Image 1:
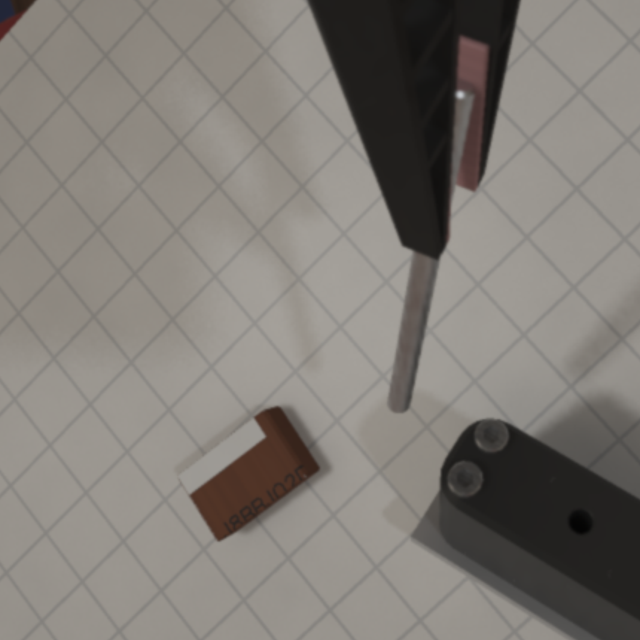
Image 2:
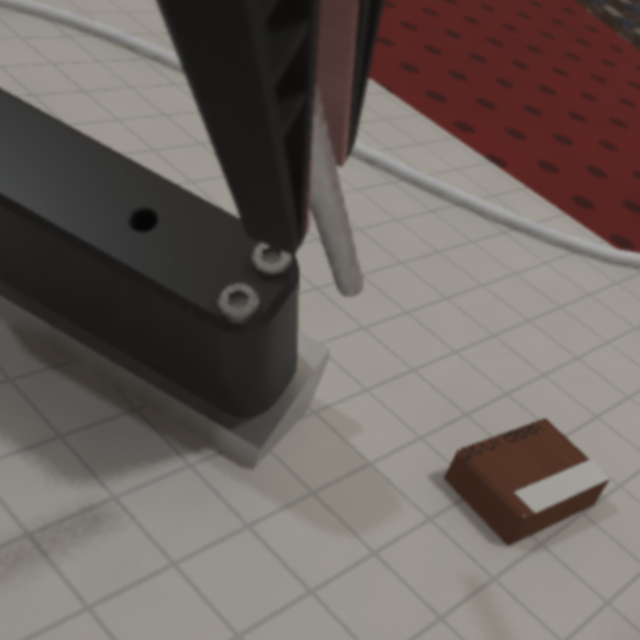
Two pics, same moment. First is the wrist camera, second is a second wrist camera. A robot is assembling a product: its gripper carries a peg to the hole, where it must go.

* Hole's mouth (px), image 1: [581, 521]
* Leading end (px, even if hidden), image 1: [398, 404]
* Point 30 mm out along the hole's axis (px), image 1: [612, 475]
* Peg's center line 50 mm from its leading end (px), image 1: [437, 196]
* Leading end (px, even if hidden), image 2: [350, 284]
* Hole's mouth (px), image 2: [143, 219]
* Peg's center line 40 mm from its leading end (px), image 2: [323, 189]
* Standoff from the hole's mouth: 11.5 mm
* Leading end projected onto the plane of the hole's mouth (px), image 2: [346, 319]
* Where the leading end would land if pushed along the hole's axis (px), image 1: [400, 426]
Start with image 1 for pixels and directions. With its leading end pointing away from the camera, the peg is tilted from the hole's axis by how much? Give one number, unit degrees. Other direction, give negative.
-14
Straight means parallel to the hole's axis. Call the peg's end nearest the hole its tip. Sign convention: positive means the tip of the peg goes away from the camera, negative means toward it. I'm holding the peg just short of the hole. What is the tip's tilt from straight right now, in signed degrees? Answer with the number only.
-14
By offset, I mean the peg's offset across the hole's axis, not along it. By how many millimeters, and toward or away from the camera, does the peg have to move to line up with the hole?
10.2 mm toward the camera.
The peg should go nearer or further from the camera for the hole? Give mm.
Nearer, 10.2 mm.
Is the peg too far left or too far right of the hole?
left
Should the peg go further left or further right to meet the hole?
right
